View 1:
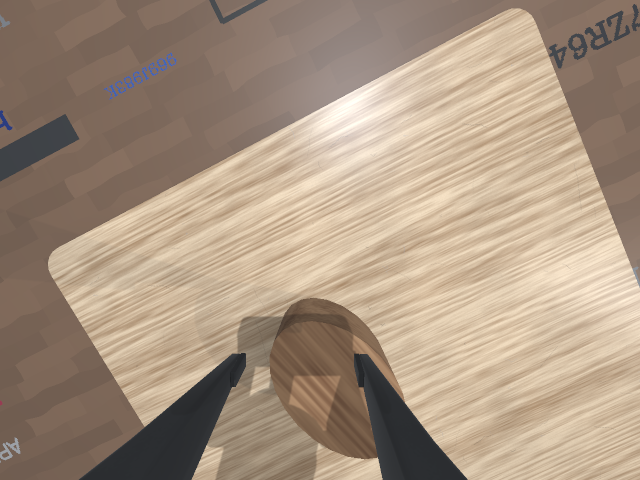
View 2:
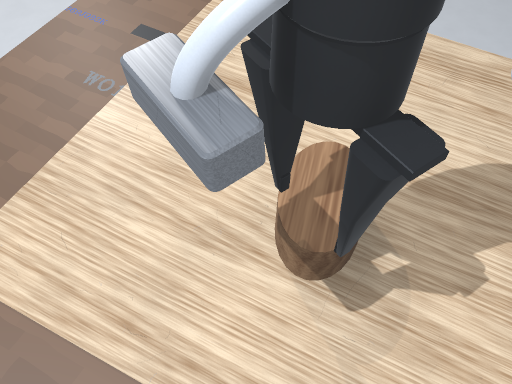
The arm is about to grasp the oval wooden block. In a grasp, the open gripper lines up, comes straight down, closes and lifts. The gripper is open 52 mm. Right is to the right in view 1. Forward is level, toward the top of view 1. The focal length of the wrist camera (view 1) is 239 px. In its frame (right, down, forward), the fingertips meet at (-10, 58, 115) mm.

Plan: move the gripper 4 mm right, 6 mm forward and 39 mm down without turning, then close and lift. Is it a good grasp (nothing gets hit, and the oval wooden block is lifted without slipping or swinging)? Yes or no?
No

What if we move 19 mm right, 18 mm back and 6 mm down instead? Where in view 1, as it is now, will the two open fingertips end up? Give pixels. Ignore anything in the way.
(288, 385) and (389, 385)

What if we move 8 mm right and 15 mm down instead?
(269, 343) and (365, 343)

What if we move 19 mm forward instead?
(245, 322) and (354, 322)

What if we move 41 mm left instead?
(160, 359) and (268, 359)
